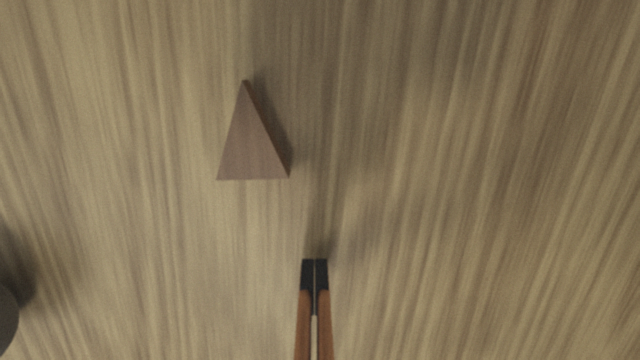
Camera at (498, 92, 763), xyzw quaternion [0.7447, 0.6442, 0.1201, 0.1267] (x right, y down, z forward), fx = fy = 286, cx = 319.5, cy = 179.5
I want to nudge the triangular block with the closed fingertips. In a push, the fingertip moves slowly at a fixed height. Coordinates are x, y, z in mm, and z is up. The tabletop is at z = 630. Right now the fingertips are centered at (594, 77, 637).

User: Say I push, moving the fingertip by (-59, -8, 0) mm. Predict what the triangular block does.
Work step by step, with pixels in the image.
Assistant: The push goes from (314, 271) to (278, 168).
In the image, it goes mostly up.
The center of mass is at (251, 145).
The push's line passes right of the center of mass.
Pushing up, right of the center of mass, turns it counterclockwise.
Answer: It slides, and turns counterclockwise by about 15° (seen from above).

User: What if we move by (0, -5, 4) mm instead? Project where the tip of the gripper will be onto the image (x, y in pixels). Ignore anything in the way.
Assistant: (304, 278)

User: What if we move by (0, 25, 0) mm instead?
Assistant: (361, 265)

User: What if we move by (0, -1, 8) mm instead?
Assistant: (313, 281)
